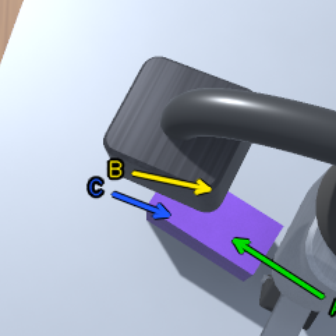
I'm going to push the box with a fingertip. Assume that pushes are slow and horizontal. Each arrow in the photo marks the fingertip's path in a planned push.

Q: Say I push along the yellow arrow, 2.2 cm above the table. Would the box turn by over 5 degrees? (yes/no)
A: yes

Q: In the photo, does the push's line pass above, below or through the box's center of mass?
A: Above it

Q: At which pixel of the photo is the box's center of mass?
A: (211, 222)

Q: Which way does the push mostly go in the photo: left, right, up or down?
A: right

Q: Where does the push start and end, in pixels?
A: From (134, 173) to (208, 189)
